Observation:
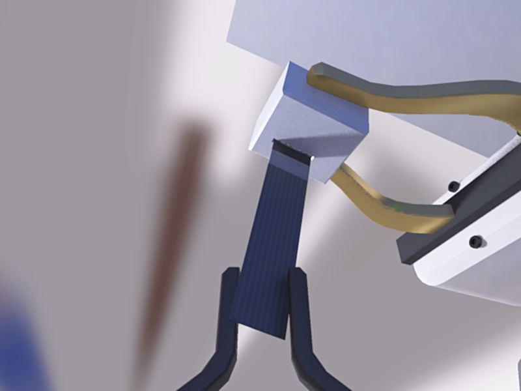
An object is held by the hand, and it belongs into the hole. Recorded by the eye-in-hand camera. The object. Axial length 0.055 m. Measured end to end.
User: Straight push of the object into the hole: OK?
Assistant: Yes. It's lined up and straight, so guide it straight in.
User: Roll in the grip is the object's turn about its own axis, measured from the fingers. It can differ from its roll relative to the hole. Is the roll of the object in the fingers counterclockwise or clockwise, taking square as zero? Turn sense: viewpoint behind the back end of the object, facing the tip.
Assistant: clockwise
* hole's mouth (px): x=292, y=149
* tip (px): x=292, y=149
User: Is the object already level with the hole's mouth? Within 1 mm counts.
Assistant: yes
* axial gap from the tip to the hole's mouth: 0.2 mm
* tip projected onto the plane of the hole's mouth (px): x=292, y=149
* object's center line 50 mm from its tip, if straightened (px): x=262, y=306
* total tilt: 0 degrees
